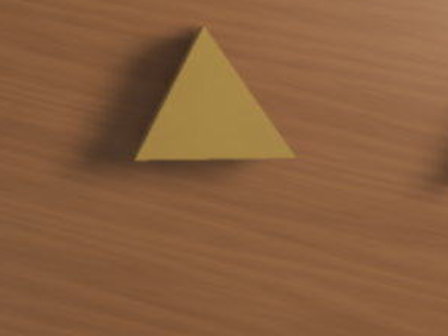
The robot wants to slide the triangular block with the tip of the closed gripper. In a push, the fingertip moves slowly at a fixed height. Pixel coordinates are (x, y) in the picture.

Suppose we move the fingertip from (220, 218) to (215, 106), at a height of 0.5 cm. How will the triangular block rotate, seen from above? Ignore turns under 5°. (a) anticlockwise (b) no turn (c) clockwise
a
